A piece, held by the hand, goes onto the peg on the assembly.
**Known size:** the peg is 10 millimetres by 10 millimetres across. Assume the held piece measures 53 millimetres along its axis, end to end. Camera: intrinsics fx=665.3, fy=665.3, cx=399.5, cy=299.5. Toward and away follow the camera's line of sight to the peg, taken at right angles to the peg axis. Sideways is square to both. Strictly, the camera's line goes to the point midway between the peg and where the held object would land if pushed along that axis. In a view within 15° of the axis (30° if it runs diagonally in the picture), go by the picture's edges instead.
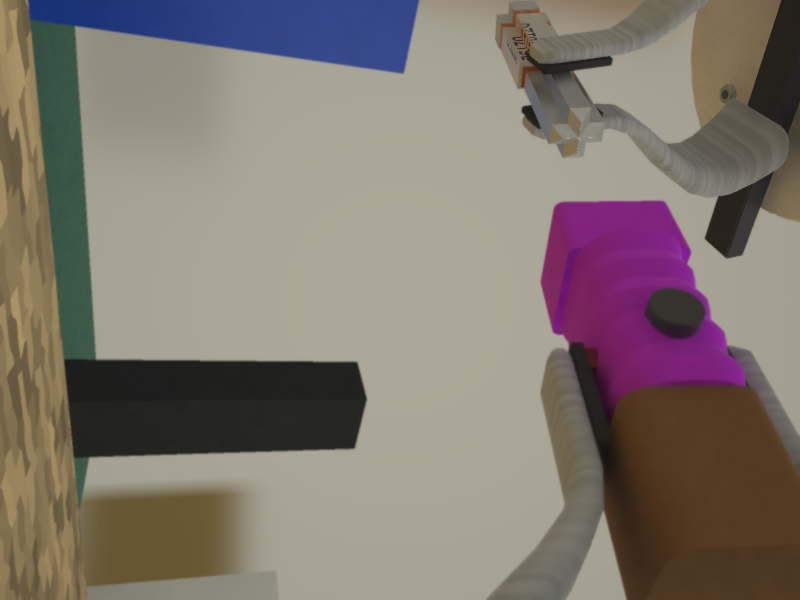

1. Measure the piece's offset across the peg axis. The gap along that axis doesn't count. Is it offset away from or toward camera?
Away

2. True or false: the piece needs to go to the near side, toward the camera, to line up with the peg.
True

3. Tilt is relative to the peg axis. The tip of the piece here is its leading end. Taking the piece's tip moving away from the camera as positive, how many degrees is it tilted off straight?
-2°

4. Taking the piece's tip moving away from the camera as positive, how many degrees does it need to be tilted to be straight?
2°

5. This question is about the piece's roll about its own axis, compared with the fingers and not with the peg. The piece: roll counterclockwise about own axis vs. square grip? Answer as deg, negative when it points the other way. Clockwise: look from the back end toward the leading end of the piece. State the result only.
0

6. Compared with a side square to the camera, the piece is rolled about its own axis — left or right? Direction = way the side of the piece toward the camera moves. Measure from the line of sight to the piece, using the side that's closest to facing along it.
right

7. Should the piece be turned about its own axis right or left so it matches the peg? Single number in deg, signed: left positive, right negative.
1
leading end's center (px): (600, 244)
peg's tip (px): (579, 138)
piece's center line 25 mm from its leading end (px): (645, 367)
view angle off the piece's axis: 41°
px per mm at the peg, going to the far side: 4.7

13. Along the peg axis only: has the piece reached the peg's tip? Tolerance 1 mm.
no
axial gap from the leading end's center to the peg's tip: 28.6 mm
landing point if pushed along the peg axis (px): (559, 156)
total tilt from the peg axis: 3°
